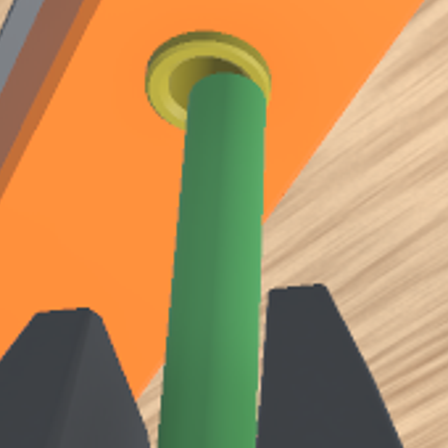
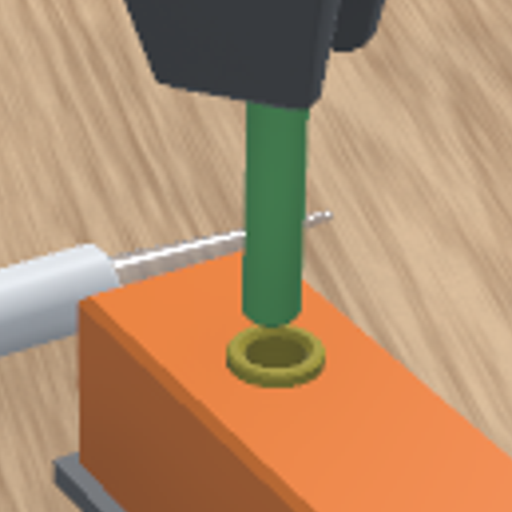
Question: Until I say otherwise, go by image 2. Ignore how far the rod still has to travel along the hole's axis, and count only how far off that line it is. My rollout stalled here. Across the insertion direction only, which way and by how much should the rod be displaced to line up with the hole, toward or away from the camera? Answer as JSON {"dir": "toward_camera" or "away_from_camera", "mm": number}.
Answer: {"dir": "toward_camera", "mm": 2.7}
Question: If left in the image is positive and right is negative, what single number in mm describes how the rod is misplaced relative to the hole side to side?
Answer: +0.7 mm
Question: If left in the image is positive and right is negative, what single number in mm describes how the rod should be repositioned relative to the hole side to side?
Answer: -0.7 mm
